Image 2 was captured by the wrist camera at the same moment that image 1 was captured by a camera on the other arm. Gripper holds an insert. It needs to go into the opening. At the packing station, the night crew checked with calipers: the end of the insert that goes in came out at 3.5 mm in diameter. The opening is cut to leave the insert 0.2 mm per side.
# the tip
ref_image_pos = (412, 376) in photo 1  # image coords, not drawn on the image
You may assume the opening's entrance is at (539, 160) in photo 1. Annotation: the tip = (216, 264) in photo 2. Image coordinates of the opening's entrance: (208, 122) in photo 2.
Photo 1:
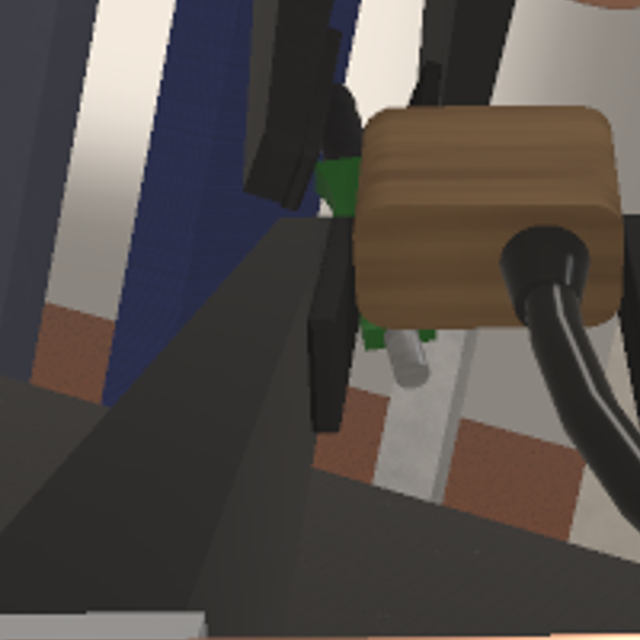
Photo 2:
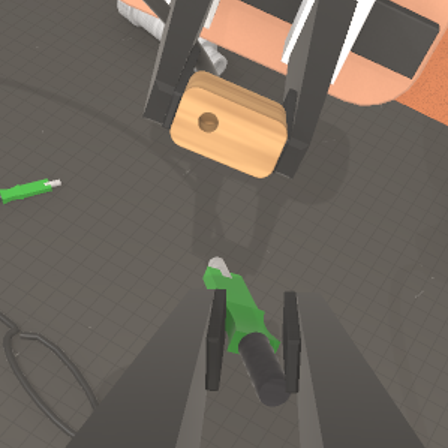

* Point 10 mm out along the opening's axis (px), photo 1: (536, 104)
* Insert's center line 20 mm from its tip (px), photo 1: (376, 252)
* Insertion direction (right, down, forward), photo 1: [0.01, 0.58, -0.82]
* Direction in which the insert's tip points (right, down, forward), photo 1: [0.24, 0.63, -0.74]
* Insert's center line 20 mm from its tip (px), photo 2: (236, 307)
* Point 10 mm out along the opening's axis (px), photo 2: (204, 136)
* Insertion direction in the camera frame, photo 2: [-0.03, -0.47, 0.88]
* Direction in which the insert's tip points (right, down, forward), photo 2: [-0.27, -0.46, 0.85]
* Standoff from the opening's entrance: 3 mm
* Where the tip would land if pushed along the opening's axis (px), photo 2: (217, 259)
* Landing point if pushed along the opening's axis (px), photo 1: (412, 393)

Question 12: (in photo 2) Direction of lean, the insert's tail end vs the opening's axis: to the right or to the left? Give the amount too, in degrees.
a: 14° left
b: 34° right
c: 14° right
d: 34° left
c

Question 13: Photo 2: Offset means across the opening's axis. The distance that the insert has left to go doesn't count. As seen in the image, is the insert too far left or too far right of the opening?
Too far right

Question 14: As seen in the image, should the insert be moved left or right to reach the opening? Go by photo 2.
Left

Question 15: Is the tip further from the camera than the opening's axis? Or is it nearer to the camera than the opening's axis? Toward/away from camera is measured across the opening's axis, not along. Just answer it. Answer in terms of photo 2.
Further

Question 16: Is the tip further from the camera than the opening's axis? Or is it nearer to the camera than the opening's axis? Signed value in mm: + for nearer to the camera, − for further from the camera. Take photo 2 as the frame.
-28
